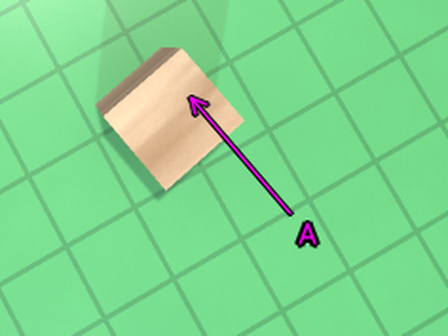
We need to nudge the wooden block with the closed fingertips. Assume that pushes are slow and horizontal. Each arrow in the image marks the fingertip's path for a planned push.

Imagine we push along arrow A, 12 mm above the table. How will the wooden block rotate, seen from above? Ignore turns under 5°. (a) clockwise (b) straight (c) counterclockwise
c
